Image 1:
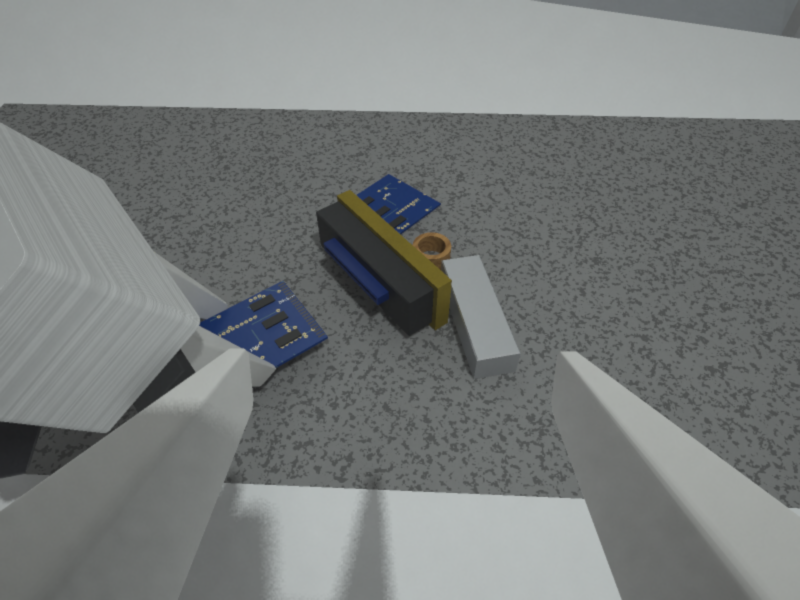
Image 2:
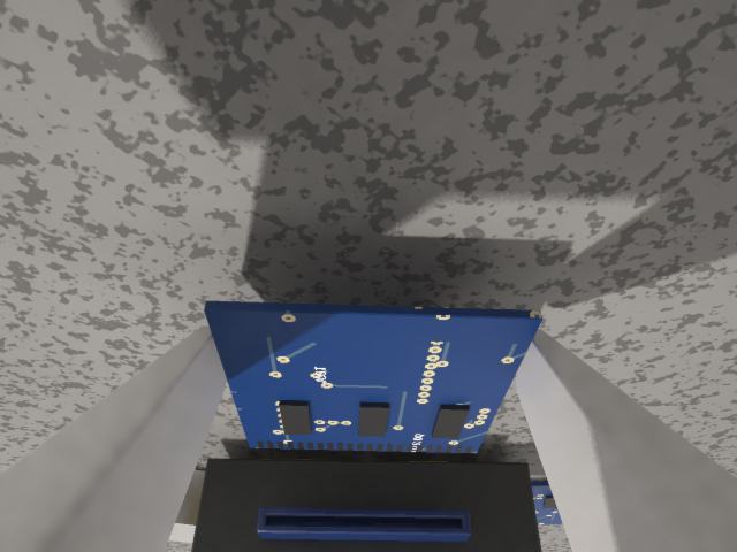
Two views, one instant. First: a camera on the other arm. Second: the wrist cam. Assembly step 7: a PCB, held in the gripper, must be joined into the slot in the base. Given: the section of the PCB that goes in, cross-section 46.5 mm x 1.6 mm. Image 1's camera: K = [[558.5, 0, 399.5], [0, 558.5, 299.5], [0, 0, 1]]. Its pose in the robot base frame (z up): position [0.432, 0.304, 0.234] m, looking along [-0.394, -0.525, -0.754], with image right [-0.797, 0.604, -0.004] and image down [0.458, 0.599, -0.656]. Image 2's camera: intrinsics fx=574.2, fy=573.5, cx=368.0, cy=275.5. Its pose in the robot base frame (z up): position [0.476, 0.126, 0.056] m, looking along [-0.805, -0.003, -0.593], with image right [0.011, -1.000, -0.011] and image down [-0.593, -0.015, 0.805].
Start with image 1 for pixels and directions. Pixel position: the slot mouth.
(349, 273)
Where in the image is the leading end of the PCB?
(304, 308)
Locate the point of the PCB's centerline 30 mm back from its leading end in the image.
(252, 336)
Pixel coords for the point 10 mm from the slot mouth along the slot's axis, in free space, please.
(333, 281)
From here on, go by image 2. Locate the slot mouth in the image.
(364, 520)
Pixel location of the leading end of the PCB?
(363, 447)
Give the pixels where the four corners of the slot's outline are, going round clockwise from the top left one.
(266, 515), (461, 517), (462, 526), (265, 523)
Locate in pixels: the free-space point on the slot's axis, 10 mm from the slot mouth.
(364, 509)
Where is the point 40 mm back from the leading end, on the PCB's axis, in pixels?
(371, 346)
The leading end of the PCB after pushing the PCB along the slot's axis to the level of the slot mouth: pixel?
(363, 488)
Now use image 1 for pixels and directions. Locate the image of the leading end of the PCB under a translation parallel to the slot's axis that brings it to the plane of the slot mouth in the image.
(350, 283)
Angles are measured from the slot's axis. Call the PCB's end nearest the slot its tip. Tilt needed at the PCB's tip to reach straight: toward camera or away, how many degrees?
Away, 2°
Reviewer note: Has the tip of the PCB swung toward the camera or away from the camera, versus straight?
The tip has swung 2° toward the camera.
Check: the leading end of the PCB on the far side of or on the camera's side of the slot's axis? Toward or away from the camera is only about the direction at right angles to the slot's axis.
Far side
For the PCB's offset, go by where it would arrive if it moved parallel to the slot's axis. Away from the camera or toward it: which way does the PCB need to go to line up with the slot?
toward
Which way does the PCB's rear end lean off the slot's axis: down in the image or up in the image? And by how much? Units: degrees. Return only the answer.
0°
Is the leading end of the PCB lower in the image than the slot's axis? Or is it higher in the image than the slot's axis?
Lower
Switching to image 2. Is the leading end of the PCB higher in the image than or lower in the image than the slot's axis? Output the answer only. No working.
Higher
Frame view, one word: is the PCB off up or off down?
up
